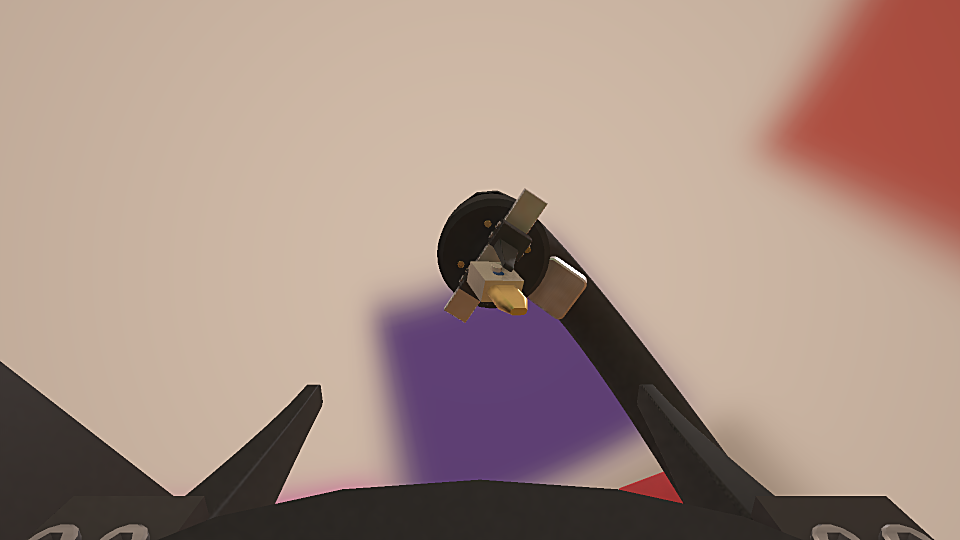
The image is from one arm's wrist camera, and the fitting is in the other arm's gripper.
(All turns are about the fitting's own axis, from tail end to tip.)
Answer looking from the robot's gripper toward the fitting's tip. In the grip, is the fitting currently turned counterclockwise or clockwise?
Clockwise
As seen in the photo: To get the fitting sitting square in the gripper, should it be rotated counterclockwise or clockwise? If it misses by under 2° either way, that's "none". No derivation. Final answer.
Clockwise
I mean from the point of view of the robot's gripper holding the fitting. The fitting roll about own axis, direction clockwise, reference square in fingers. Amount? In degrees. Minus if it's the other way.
24
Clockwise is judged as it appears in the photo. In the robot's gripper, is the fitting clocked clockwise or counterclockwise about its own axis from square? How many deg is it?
24° counterclockwise
